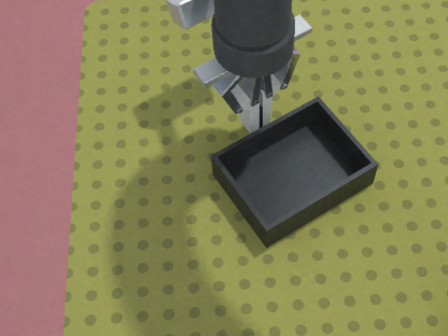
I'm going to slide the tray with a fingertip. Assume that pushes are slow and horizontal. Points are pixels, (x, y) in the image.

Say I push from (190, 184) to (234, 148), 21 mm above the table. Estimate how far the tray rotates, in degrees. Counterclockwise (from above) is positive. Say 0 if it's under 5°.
-18
